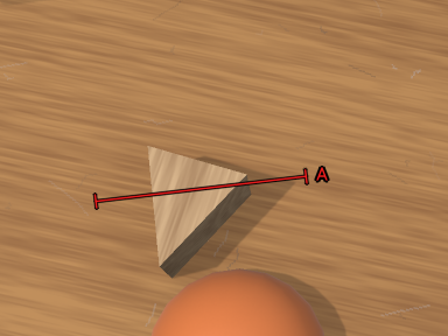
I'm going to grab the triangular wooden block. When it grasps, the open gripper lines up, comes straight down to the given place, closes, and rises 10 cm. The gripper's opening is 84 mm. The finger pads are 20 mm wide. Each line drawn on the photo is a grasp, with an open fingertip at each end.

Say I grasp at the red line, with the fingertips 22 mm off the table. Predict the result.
It's held firmly, and lifts cleanly.
